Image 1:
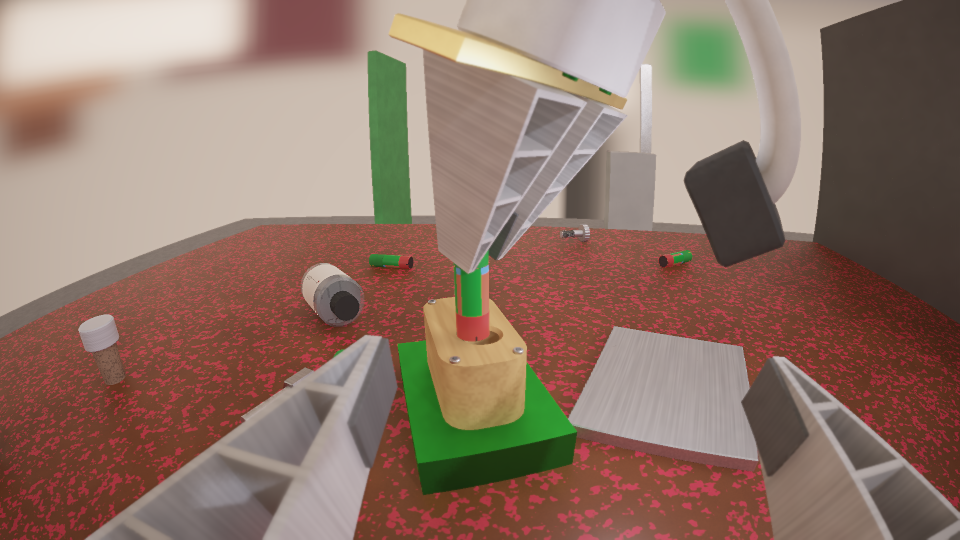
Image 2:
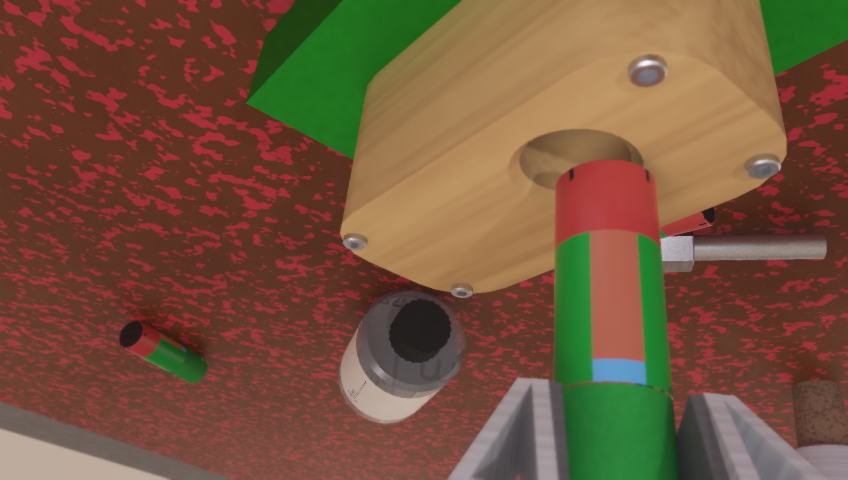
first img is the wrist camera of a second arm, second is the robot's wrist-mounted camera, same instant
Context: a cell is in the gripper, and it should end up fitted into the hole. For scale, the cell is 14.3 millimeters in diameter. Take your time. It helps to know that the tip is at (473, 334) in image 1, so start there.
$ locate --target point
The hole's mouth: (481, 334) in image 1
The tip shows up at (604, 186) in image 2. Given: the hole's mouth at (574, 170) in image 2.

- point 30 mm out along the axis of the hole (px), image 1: (480, 269)
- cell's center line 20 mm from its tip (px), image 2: (609, 312)
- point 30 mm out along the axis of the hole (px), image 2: (576, 366)

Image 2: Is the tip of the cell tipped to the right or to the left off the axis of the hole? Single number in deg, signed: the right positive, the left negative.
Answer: 0

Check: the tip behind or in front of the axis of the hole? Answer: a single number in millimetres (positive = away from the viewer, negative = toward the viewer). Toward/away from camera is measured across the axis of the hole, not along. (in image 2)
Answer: +2.0
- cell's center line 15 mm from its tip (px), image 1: (472, 302)
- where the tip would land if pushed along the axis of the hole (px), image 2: (604, 177)
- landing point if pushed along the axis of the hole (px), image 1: (473, 337)
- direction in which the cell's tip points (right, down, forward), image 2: [0.10, -0.87, 0.49]
